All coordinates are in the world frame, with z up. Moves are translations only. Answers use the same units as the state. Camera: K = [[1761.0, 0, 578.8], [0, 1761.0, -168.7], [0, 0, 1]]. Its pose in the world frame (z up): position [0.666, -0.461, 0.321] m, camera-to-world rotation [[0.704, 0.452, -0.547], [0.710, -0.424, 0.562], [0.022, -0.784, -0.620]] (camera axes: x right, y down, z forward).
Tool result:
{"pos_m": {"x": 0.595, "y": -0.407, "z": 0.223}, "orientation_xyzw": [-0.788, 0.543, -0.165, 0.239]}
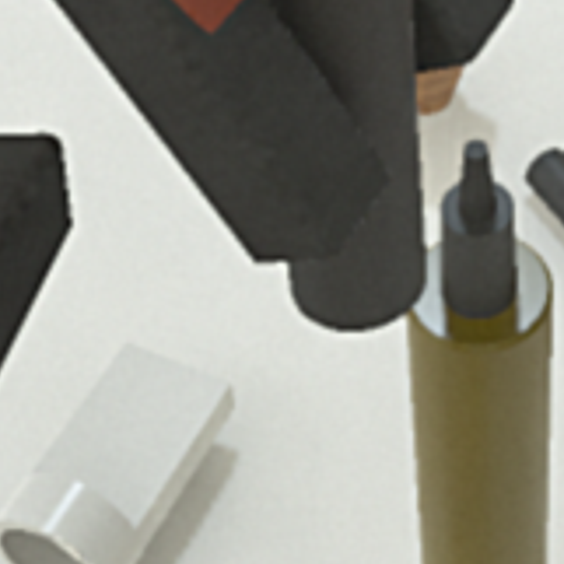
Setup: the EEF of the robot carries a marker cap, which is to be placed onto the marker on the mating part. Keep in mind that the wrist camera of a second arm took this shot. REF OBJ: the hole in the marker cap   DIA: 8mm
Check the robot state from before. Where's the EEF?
{"x": 0.595, "y": -0.407, "z": 0.223}
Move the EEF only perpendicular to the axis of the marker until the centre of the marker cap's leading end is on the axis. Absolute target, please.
{"x": 0.591, "y": -0.391, "z": 0.223}
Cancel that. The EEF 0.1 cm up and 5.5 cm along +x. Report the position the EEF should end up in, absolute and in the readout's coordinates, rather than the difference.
{"x": 0.650, "y": -0.407, "z": 0.224}
